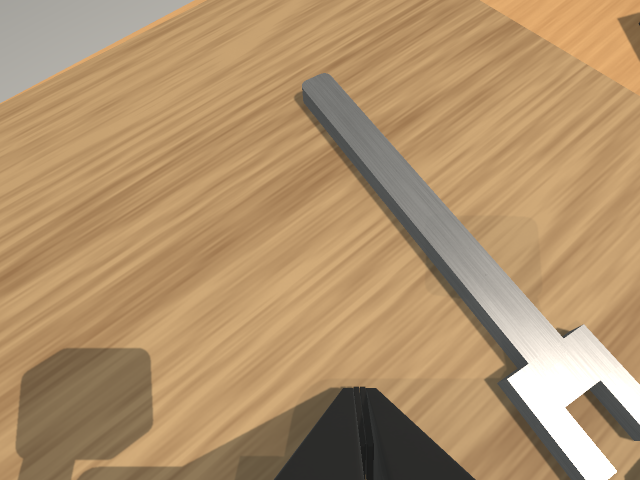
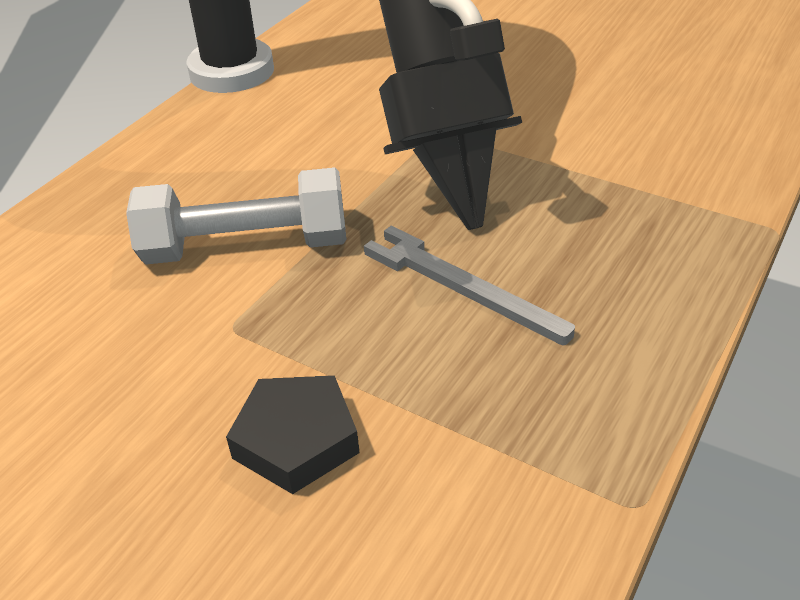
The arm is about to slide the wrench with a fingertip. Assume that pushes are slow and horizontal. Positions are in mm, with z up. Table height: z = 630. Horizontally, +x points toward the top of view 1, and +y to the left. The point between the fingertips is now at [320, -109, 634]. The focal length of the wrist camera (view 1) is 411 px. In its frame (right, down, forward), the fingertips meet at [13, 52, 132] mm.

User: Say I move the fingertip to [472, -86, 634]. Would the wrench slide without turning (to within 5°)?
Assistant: Yes.

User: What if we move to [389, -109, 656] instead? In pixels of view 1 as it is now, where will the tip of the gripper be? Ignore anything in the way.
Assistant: [354, 186]

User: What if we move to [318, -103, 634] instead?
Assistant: [342, 411]

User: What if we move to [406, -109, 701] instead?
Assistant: [359, 37]
